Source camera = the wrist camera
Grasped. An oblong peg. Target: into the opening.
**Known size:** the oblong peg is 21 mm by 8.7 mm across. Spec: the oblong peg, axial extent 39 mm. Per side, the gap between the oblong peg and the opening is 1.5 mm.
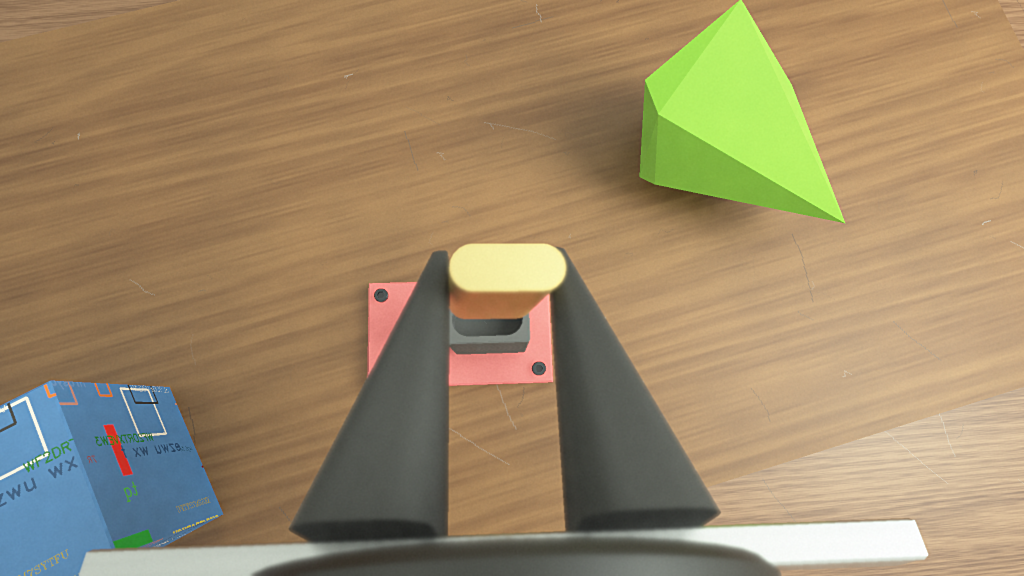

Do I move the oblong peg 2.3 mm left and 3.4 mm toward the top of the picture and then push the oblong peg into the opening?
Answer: Not yet. Swing the oblong peg's upper end 6 deg left, pivoting on its tip. Then make that move, and guide it straight in.
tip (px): x=491, y=301
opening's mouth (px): x=487, y=318
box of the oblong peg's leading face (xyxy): [448, 283, 532, 319]
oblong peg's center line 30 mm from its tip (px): x=503, y=277
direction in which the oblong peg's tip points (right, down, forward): [-0.11, 0.18, 0.98]
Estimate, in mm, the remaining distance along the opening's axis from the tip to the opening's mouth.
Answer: Can't tell exactly from nearly end-on: probably 34 to 55 mm. A side view would help.
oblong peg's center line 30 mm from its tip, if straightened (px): x=487, y=274
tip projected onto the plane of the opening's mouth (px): x=494, y=328
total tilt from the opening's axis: 6 deg
